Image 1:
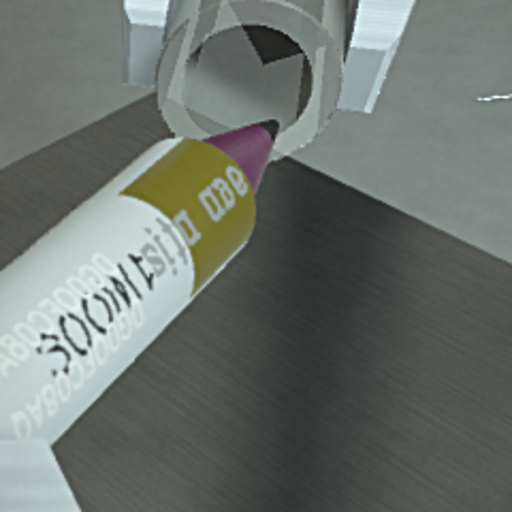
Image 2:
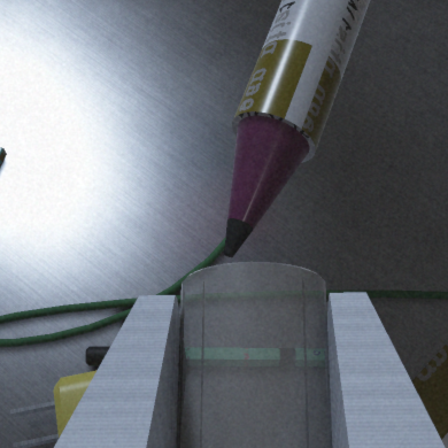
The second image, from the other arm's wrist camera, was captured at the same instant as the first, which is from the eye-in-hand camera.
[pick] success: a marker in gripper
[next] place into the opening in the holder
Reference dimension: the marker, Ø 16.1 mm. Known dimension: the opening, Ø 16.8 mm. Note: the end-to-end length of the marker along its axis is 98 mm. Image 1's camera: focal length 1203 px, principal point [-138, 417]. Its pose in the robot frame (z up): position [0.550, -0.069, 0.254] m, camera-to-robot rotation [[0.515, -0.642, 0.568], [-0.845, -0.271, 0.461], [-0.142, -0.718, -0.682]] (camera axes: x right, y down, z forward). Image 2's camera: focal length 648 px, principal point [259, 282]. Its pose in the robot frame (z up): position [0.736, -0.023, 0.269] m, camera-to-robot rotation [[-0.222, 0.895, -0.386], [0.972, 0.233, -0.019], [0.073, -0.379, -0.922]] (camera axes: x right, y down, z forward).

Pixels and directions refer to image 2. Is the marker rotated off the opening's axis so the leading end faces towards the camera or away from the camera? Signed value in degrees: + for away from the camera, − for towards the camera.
1

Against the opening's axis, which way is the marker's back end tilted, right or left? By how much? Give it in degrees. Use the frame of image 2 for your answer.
20° right

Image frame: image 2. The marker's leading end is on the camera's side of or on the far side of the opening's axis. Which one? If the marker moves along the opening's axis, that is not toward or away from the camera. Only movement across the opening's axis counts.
far side

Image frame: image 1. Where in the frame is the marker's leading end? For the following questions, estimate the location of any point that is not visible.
[273, 125]

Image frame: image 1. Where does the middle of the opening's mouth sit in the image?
[245, 85]

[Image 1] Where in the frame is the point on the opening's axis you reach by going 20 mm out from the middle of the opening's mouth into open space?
[231, 157]

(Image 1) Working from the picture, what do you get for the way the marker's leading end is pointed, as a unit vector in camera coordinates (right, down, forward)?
[0.61, -0.53, 0.59]

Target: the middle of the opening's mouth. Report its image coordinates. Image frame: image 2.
[253, 284]

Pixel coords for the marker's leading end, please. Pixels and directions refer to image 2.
[228, 255]

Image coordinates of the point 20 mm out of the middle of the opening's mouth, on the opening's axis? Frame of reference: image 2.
[253, 176]

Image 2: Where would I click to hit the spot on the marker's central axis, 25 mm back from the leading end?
[275, 133]

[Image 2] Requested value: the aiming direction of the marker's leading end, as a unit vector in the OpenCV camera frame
[-0.33, 0.90, -0.28]

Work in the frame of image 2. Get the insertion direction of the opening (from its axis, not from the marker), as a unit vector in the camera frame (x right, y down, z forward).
[0.01, 0.95, -0.31]

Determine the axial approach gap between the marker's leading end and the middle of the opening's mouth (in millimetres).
6

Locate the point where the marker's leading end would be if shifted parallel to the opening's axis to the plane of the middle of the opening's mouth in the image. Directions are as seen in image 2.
[228, 288]

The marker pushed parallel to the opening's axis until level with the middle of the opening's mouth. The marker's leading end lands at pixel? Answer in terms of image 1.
[276, 104]

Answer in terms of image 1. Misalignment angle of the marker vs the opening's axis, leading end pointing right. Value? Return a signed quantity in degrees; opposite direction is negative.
20

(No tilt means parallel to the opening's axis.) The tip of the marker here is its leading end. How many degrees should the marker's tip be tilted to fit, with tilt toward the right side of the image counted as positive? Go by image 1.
-20°
